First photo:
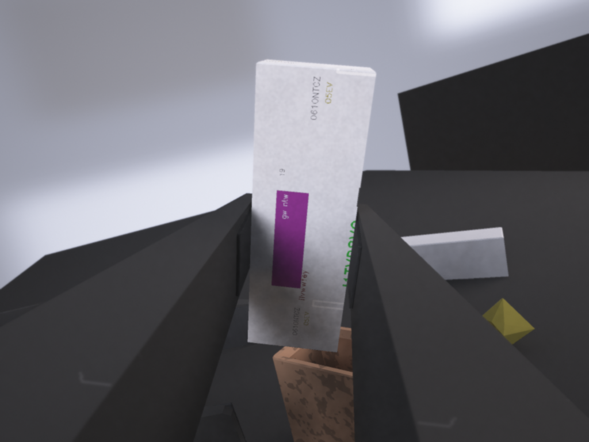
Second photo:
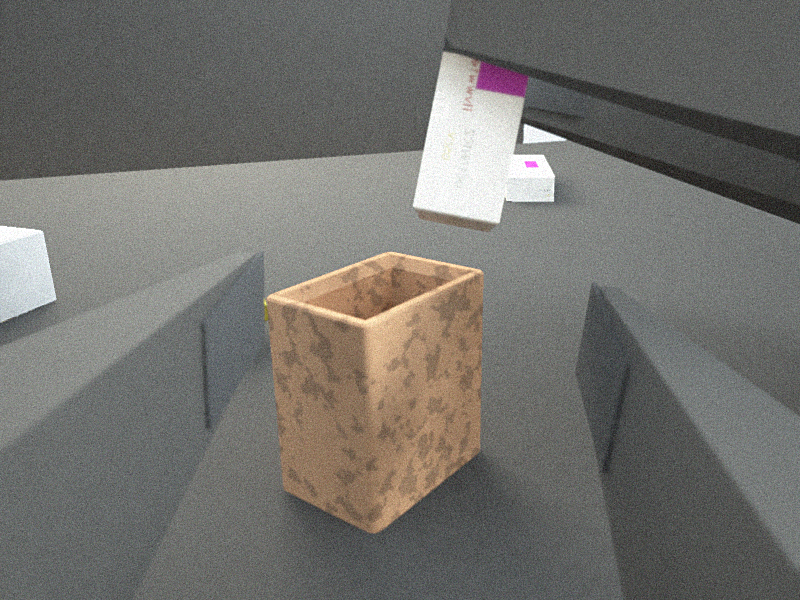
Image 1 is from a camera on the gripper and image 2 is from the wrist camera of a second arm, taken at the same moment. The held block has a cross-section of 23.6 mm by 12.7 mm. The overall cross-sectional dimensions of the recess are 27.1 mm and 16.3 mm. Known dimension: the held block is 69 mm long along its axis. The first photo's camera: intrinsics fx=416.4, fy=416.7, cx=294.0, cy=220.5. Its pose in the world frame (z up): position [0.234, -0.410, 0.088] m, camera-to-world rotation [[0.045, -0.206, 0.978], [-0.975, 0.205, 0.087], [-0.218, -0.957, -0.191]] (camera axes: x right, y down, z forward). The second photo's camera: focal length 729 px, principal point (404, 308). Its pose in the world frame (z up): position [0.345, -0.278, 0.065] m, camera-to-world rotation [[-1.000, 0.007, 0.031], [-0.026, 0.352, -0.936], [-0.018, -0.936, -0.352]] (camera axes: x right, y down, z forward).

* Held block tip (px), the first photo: (294, 332)
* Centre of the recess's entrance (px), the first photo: (335, 346)
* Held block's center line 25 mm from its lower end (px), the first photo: (301, 252)
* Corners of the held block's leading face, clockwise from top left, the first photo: (255, 313), (336, 322), (336, 353), (247, 342)
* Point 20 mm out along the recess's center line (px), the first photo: (322, 287)
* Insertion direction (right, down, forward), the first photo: [0.22, 0.96, 0.19]
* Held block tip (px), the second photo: (454, 221)
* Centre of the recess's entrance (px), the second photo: (379, 282)
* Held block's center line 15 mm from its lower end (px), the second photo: (473, 129)
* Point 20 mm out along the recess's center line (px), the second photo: (376, 172)
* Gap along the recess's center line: 13.6 mm
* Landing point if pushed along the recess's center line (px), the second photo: (454, 300)
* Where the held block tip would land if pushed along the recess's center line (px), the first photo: (304, 375)

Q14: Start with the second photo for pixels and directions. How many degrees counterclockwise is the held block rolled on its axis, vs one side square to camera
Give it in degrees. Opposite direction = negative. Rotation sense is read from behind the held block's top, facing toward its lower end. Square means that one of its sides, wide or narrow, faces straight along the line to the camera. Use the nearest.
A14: 0

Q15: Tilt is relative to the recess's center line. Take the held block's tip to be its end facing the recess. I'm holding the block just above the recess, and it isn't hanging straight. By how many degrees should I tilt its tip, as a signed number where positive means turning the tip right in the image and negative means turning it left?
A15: 12°

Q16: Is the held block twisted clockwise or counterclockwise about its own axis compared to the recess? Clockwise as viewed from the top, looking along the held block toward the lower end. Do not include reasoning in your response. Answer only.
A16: Counterclockwise

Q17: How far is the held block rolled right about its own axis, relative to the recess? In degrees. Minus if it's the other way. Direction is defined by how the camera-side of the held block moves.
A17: 33

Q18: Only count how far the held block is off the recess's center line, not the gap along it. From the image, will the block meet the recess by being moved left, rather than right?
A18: Yes

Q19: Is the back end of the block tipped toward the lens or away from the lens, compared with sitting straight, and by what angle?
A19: Away from the lens, 17°

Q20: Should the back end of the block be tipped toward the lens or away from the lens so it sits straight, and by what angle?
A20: Toward the lens, 17°

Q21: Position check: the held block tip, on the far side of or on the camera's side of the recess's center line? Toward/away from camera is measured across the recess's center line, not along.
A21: Camera's side

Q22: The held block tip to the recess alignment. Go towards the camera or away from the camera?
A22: Away
